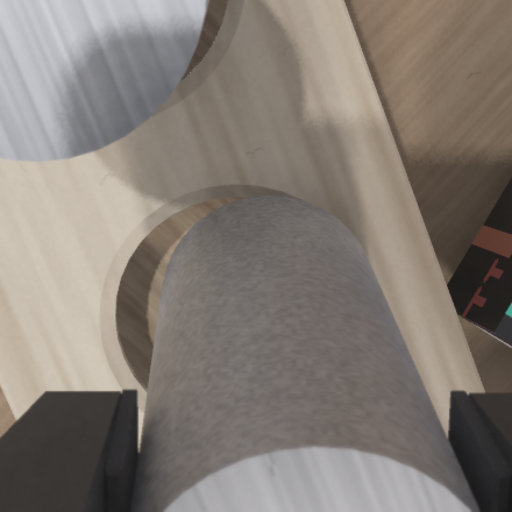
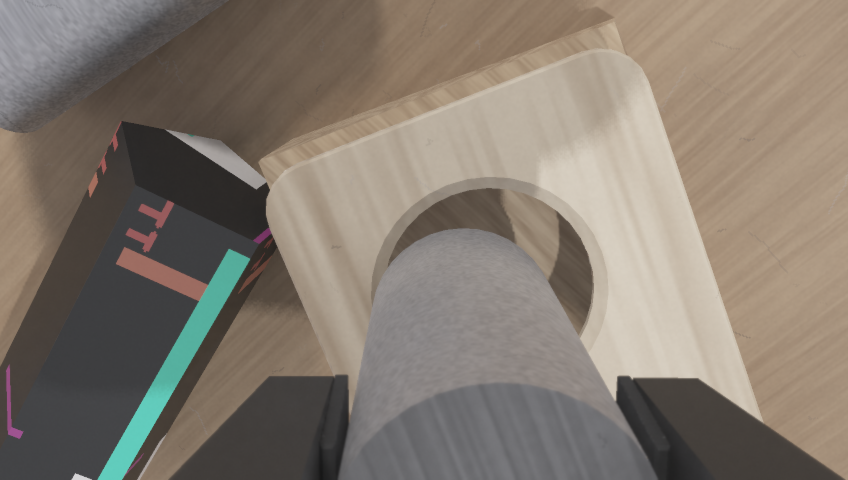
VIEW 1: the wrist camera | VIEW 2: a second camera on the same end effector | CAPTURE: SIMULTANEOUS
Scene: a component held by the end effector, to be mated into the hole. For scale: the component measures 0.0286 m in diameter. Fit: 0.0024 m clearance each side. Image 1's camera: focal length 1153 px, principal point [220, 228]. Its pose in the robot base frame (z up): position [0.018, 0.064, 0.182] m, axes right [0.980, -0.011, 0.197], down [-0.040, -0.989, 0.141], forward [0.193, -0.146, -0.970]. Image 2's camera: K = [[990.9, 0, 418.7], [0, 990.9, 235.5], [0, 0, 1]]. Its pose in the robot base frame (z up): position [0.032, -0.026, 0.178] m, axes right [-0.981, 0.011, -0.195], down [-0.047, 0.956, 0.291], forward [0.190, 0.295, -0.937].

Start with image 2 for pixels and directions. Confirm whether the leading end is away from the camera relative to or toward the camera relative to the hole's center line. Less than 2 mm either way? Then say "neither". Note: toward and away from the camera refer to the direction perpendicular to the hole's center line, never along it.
Away
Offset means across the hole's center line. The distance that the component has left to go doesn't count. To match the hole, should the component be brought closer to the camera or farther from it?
Closer
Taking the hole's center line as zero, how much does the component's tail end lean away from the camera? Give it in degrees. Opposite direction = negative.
-3
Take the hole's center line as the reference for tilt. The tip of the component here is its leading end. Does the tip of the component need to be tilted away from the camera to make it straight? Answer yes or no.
no
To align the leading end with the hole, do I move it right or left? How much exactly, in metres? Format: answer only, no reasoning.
Right, 0.0048 m
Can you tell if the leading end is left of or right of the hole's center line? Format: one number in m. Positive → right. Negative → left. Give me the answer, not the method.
-0.0048
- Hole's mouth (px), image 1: [236, 319]
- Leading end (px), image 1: [268, 299]
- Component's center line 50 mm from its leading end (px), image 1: [293, 476]
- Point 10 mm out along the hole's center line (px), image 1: [238, 343]
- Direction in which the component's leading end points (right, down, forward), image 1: [0.00, -0.26, 0.96]
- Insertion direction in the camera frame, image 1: [0.00, -0.22, 0.98]
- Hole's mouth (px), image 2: [489, 294]
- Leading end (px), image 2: [463, 318]
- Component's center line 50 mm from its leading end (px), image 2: [482, 440]
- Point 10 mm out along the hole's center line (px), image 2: [494, 313]
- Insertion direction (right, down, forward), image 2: [0.00, -0.22, 0.98]
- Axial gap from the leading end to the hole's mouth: 0.0019 m
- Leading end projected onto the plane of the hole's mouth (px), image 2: [462, 314]
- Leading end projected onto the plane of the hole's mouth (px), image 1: [268, 295]
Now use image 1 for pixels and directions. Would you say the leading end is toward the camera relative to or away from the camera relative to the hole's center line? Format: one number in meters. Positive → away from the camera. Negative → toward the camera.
-0.0030
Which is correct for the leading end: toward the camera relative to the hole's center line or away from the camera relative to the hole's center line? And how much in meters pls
Toward, 0.0030 m
